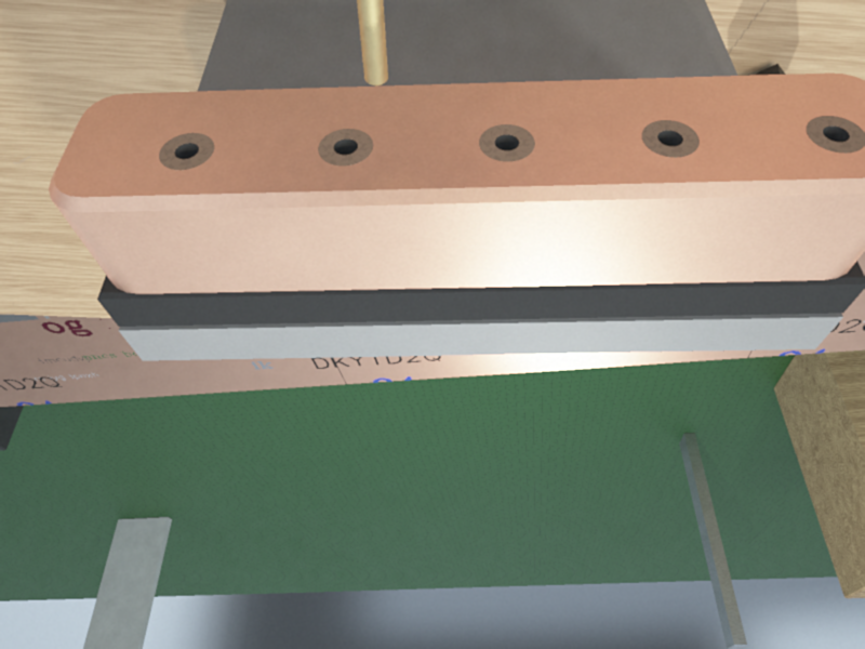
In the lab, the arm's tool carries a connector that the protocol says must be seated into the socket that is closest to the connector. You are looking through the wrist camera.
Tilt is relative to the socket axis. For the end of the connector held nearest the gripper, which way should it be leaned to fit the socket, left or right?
left
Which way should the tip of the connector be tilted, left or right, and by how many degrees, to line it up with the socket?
Right, 2 degrees
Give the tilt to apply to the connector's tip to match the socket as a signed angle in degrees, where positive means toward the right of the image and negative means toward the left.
+2°
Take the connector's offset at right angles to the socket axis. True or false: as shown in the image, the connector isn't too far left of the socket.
True
